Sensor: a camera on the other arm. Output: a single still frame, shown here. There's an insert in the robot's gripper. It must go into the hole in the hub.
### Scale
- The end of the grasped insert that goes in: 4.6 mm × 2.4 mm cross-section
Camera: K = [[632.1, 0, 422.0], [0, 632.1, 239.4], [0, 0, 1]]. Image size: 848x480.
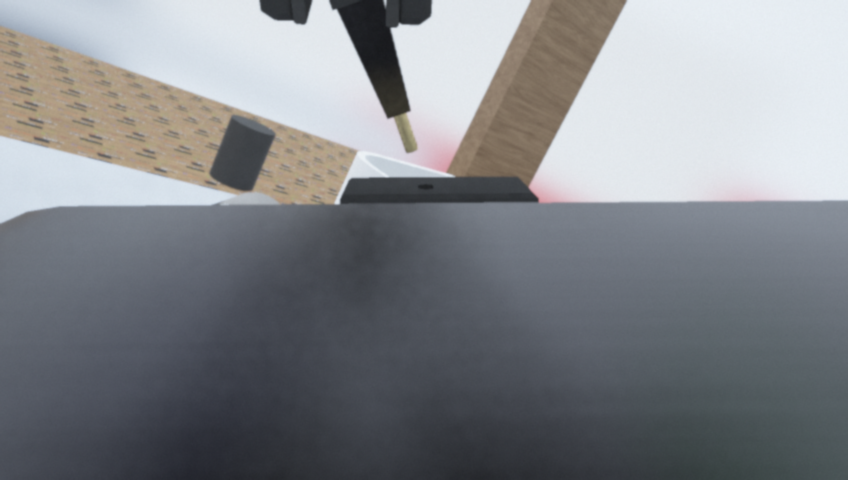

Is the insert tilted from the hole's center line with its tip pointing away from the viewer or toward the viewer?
away
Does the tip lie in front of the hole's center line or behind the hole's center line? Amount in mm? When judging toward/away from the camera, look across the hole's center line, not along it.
3.8 mm in front
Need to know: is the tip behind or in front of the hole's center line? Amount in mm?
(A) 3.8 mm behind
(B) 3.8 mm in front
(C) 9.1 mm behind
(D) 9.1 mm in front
B
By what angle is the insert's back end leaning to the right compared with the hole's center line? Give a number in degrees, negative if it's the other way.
-18.3
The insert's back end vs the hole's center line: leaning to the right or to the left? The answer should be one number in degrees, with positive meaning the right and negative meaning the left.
-18.3
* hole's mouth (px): (425, 186)
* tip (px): (411, 149)
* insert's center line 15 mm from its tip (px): (384, 71)
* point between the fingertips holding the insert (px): (348, 13)
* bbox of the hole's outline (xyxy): [418, 184, 434, 189]
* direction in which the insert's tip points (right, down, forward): [0.31, 0.87, 0.37]
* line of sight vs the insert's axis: 76.3 degrees
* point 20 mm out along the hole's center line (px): (425, 81)
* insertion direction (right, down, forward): [0.00, 0.96, 0.27]
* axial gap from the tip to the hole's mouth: 7.8 mm
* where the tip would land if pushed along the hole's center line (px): (412, 190)
